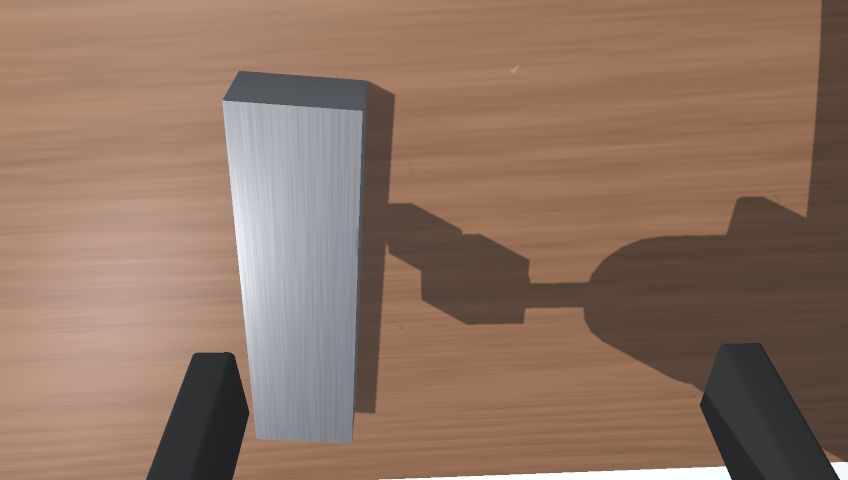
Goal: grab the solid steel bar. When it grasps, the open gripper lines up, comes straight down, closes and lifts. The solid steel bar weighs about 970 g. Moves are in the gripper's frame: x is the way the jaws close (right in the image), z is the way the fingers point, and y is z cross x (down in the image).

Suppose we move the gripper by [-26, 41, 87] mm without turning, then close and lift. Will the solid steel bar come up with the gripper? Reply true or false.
true

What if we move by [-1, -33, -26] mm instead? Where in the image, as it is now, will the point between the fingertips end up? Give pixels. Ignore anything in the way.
[485, 358]

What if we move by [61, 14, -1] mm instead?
[737, 420]

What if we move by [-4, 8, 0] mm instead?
[454, 404]

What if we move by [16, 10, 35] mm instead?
[522, 305]
